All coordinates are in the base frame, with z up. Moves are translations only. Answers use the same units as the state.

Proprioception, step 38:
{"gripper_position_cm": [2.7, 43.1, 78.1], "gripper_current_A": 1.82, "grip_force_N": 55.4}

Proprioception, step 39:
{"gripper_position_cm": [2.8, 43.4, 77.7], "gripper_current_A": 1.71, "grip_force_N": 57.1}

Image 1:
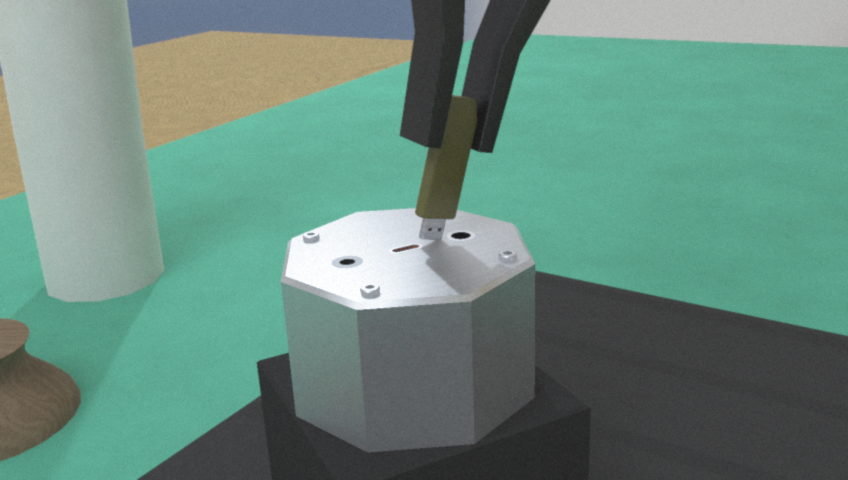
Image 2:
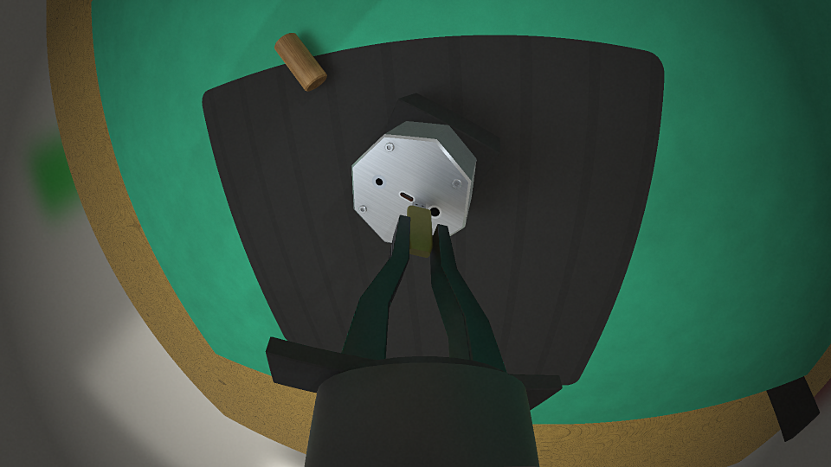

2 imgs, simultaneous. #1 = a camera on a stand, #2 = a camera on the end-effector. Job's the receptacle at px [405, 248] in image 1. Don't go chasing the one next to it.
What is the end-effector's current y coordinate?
43.4 cm
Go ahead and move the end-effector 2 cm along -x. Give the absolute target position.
[0.8, 43.4, 77.7]
